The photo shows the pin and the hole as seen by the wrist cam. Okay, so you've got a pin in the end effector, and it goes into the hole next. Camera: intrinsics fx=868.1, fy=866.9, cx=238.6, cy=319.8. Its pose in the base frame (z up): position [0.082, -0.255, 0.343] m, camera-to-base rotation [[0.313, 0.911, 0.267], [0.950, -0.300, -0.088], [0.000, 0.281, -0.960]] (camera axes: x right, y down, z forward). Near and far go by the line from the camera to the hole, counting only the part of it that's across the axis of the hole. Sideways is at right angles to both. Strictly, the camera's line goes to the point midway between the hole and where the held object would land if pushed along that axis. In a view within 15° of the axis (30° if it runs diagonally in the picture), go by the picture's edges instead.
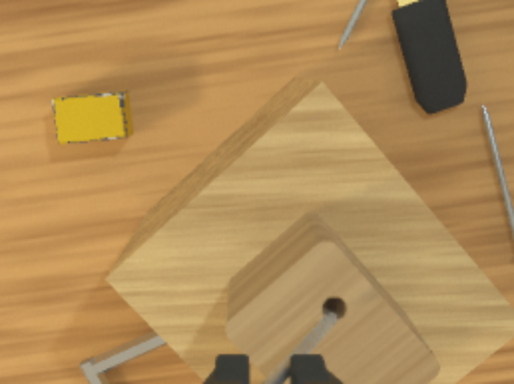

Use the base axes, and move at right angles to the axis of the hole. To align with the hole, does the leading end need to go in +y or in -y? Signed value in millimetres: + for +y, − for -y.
0.3
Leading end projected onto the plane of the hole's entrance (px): (334, 311)
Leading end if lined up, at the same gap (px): (335, 311)

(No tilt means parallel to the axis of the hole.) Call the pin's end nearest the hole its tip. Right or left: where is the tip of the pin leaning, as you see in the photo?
right

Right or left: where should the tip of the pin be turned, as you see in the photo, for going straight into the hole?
left
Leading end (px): (335, 314)

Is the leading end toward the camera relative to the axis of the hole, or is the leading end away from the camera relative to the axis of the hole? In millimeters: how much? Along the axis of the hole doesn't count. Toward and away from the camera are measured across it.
Away, 0.5 mm
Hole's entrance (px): (334, 309)

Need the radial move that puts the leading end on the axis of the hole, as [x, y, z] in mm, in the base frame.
[-0.5, 0.3, 0.0]

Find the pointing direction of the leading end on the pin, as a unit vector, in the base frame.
[0.11, 0.31, -0.94]

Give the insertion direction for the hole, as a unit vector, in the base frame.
[0.00, 0.00, -1.00]

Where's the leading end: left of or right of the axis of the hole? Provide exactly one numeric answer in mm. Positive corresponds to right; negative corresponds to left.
-0.3

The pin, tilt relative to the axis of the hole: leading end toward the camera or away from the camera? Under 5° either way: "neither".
Away
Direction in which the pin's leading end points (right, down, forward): [0.33, -0.26, 0.91]
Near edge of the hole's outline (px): (330, 298)
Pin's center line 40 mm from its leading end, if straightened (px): (358, 375)
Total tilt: 19.2°
